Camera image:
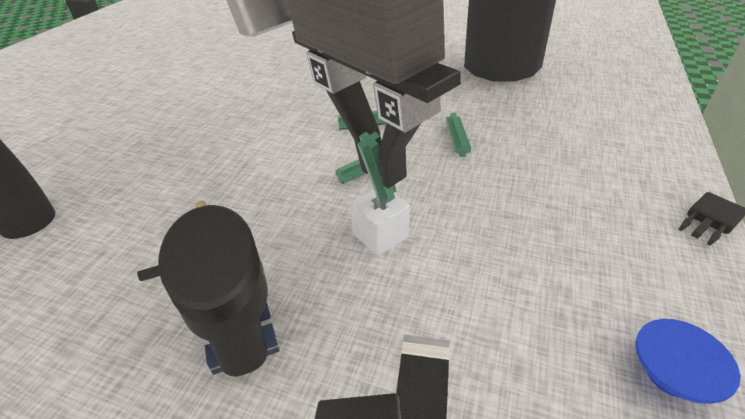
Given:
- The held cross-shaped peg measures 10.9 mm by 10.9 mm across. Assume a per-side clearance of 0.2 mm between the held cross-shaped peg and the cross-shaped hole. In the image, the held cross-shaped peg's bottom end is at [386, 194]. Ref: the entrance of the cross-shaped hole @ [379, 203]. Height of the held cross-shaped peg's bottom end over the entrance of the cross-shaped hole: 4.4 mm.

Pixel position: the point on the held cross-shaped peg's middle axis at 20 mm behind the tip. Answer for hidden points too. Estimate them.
[379, 172]
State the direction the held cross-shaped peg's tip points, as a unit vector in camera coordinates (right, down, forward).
[0.22, 0.54, 0.81]
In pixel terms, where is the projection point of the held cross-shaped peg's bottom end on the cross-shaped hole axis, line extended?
[379, 197]
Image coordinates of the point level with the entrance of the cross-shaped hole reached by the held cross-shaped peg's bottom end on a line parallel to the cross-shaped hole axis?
[386, 200]
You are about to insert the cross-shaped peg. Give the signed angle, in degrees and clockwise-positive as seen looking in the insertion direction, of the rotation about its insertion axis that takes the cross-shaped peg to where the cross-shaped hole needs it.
-7°
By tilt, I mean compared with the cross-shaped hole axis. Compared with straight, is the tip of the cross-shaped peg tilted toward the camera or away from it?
The tip is tilted 15° away from the camera.
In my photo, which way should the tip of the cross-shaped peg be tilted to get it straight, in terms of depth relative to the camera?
Toward the camera
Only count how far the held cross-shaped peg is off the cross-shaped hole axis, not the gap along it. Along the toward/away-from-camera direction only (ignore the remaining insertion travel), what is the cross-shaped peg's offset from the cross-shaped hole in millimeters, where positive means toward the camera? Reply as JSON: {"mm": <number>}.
{"mm": -2.9}
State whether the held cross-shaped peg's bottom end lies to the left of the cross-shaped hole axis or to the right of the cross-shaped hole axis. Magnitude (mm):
4.0 mm right
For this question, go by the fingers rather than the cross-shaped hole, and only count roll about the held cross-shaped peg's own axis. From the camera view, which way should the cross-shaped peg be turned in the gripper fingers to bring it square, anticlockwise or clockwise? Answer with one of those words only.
anticlockwise
